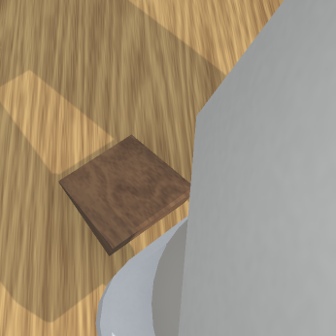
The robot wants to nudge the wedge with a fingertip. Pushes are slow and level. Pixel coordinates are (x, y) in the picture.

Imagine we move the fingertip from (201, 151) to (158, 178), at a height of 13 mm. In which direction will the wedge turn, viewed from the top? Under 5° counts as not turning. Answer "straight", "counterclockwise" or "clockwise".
straight
